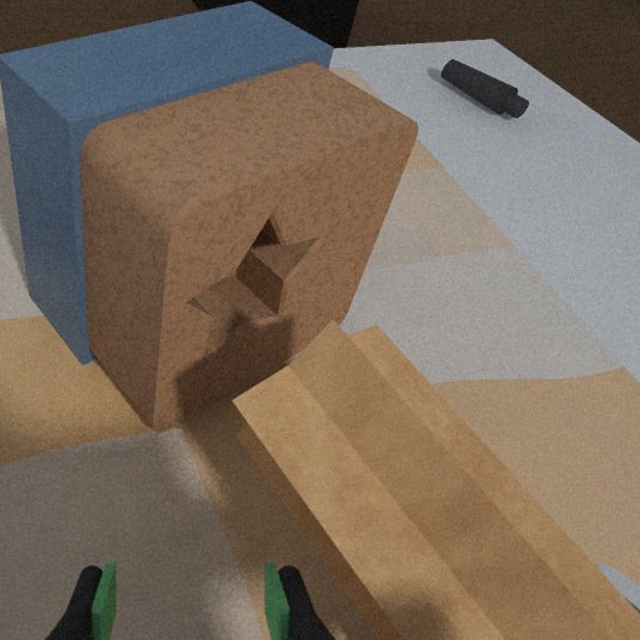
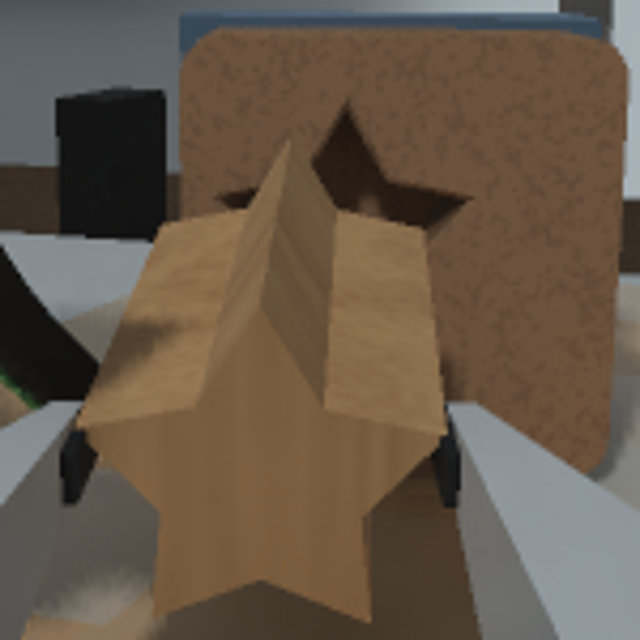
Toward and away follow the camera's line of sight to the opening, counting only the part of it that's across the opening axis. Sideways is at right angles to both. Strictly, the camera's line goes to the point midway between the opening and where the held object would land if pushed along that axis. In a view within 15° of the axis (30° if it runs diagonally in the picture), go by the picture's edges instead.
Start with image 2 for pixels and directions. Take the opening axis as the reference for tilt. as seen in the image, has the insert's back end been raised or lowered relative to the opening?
it's been lowered.
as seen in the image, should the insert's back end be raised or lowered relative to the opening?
it should be raised.
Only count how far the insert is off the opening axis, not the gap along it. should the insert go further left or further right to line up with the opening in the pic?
further right
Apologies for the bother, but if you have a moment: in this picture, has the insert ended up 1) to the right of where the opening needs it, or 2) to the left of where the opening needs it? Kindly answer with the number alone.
2
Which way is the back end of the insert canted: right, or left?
It's canted left.
